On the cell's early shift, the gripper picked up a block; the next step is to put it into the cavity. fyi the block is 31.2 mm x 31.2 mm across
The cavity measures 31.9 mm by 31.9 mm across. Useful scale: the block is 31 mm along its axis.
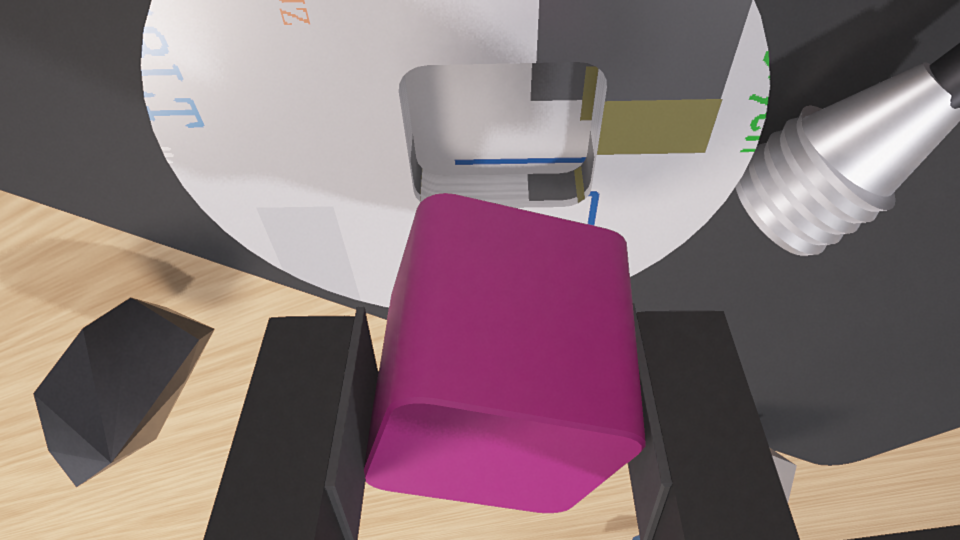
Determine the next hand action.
Tilt the block's tail end 3° to the right, pivoting on its leading end. Roll it 17° anticlockwise, as seen from its tail end. Move the block 0.7 mm to the right and 7.2 mm toward the viewer. Then slide it straight in.

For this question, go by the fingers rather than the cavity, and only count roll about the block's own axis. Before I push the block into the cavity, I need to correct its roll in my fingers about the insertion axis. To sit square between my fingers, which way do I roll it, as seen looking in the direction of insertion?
Counterclockwise

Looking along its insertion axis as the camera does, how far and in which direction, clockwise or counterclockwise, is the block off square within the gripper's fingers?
It's 17° clockwise off square in the fingers.

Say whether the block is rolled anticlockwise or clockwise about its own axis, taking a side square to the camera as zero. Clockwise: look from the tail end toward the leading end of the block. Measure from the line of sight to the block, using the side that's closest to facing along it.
clockwise
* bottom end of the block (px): [501, 272]
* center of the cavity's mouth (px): [502, 143]
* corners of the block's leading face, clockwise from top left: [426, 187], [632, 234], [558, 337], [390, 305]
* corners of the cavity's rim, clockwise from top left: [394, 65], [610, 61], [588, 206], [416, 209]
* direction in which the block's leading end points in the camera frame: [0.06, -0.80, 0.60]
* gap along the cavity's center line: 21.3 mm
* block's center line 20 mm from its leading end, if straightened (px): [504, 388]
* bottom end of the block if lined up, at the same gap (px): [505, 243]
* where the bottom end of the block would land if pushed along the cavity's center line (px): [499, 174]
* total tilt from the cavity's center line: 3°
